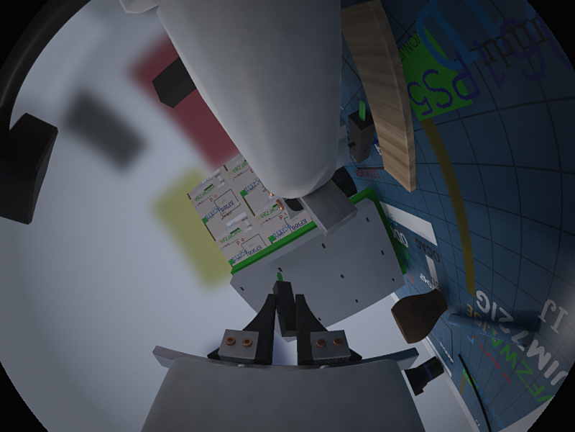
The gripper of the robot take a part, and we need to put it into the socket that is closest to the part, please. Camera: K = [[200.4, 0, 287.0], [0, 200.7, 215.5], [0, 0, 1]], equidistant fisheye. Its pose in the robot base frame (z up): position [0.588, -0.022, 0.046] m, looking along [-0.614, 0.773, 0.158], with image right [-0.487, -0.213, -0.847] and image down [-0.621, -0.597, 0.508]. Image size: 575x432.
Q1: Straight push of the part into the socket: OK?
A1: No. Tilt the part's rear end 11° left and 13° closer to the camera, pivoting on its tip. Twist it 39° clockwise, as seen from its rear end. Shift the part 1 mm right and 1 mm closer to the camera. Then guide it straight in.

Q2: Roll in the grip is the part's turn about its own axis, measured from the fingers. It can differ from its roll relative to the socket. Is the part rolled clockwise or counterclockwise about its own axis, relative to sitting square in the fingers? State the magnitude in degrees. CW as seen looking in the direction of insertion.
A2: Hard to tell from this view: somewhere between 46° clockwise and 9° counterclockwise. A closer look or another angle would help.

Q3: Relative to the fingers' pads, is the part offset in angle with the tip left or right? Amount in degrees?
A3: 10° left

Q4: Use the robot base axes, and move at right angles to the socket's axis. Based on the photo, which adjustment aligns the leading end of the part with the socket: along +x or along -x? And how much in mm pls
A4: 0 mm

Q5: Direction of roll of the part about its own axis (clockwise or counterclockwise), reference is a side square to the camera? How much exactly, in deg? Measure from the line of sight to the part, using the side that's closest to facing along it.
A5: Hard to tell from this view: probably between 49° clockwise and 6° counterclockwise. A closer look or another angle would help.

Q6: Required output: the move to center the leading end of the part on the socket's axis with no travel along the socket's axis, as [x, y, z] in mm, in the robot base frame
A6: [0.1, 0.0, -1.2]

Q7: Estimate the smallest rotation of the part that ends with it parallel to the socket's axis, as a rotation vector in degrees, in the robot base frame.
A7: [-1, -1, 17]

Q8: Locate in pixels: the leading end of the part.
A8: (278, 272)

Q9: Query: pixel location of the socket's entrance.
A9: (280, 269)

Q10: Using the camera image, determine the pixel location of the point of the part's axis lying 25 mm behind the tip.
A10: (284, 298)

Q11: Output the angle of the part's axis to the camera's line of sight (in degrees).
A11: 47

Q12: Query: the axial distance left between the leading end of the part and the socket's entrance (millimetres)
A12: 3

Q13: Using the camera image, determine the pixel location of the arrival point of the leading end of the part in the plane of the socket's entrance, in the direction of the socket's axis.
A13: (279, 270)

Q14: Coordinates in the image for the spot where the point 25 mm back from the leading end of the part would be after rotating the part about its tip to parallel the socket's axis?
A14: (277, 292)

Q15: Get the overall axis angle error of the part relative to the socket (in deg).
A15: 17
